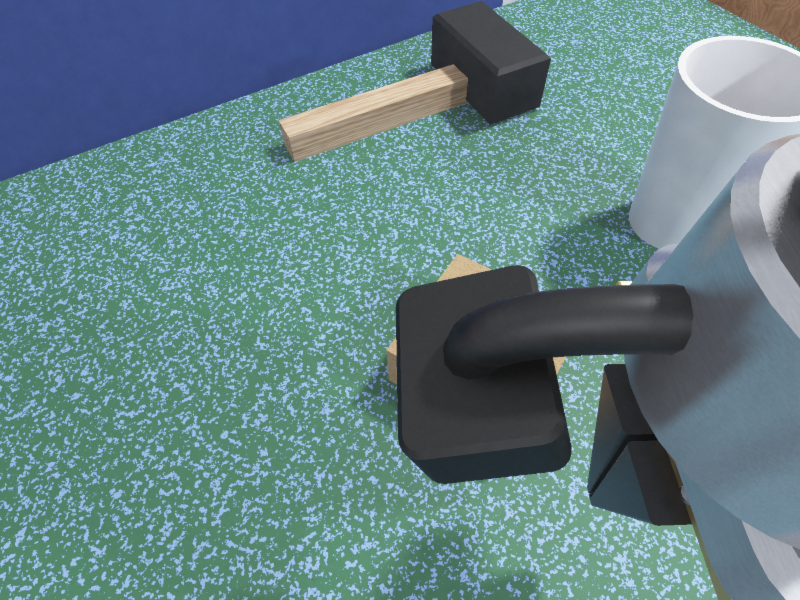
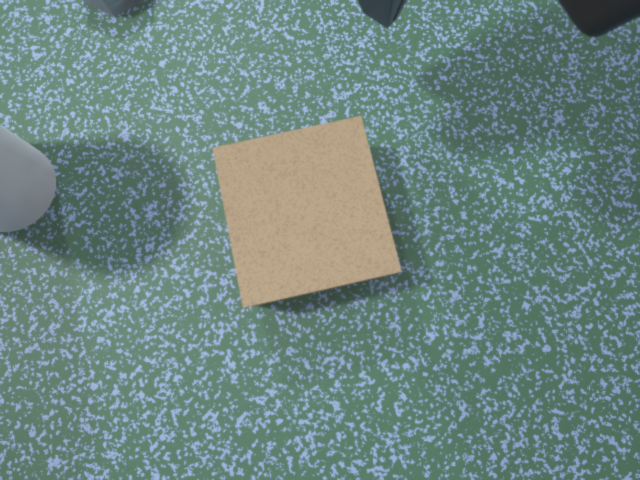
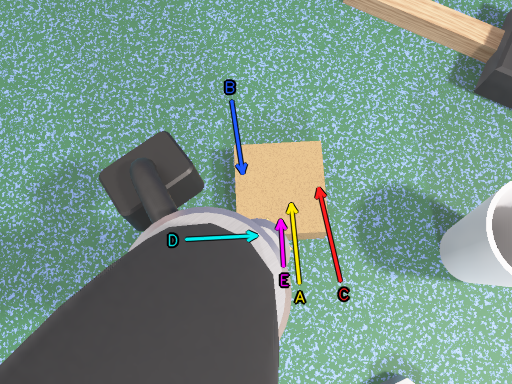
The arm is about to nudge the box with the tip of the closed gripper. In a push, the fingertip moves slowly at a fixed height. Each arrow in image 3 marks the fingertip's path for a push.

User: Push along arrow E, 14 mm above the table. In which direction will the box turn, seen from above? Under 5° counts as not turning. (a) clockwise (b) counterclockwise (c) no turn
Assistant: c
